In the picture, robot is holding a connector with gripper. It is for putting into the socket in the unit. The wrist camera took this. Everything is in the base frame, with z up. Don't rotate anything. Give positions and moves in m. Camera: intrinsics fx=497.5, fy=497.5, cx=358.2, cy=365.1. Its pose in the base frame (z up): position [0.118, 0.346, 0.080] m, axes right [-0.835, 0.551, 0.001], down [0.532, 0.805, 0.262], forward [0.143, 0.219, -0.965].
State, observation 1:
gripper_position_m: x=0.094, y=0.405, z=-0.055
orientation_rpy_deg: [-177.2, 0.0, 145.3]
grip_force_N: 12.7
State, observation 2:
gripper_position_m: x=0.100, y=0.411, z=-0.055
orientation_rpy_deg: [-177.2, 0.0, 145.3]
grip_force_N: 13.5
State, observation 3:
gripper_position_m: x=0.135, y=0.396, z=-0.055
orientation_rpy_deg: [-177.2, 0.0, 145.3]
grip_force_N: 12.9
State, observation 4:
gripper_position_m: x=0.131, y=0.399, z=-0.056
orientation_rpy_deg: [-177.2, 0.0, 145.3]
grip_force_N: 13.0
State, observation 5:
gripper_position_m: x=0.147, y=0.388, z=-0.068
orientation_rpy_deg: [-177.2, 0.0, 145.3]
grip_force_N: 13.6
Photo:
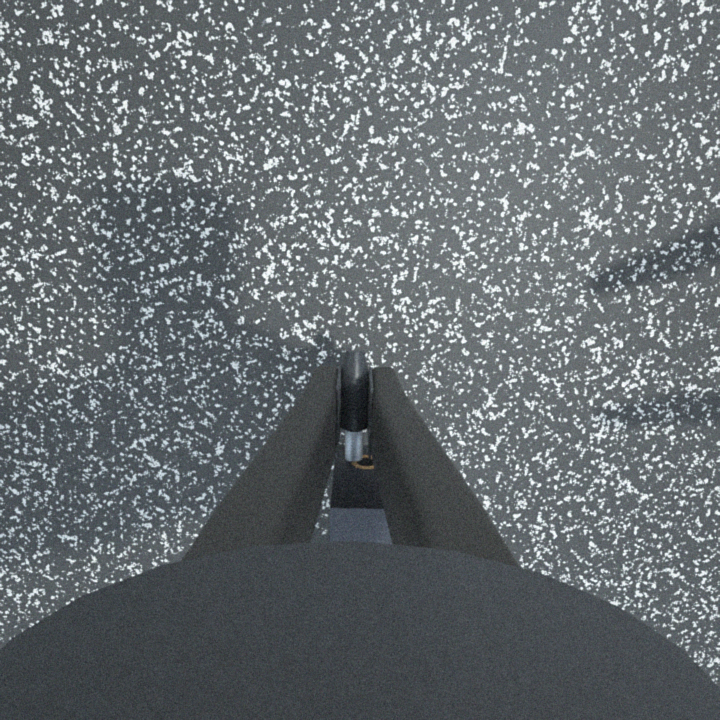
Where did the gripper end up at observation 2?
x=0.100, y=0.411, z=-0.055
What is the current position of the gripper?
x=0.147, y=0.388, z=-0.068
